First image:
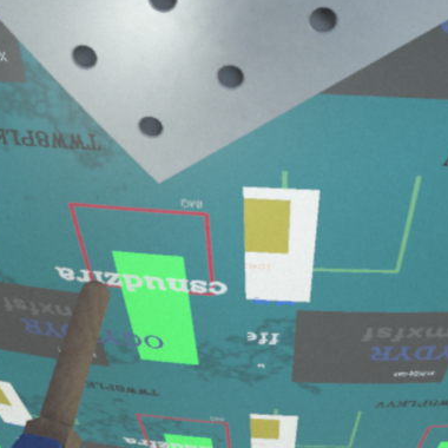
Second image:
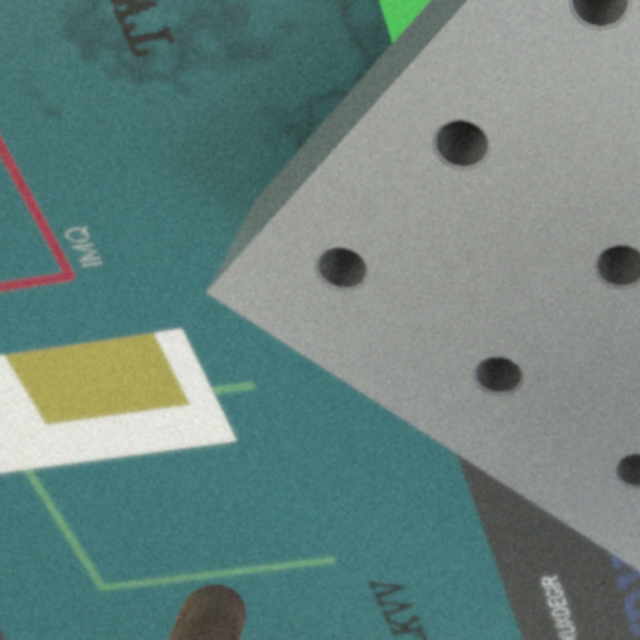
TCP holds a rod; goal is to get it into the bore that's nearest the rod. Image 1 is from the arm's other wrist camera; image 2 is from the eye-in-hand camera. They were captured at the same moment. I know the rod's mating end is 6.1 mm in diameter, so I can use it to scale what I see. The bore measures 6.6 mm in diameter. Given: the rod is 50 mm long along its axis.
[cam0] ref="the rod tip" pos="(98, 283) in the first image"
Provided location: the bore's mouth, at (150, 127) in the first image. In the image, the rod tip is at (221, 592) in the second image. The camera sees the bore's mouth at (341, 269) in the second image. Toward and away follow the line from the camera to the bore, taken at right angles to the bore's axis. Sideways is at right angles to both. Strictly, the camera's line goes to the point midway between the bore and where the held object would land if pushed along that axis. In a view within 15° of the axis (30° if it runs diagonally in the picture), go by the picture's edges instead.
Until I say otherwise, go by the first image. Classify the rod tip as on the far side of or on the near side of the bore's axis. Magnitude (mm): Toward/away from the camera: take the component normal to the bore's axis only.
0.1 mm to the far side
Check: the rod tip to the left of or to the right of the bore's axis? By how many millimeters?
0.6 mm right
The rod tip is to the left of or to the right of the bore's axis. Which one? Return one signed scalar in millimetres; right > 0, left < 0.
0.6
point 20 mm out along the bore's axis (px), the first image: (133, 174)
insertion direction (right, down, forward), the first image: [0.03, -0.55, 0.83]
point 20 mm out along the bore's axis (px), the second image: (307, 362)
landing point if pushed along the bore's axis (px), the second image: (341, 273)
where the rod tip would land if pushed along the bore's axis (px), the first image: (152, 128)
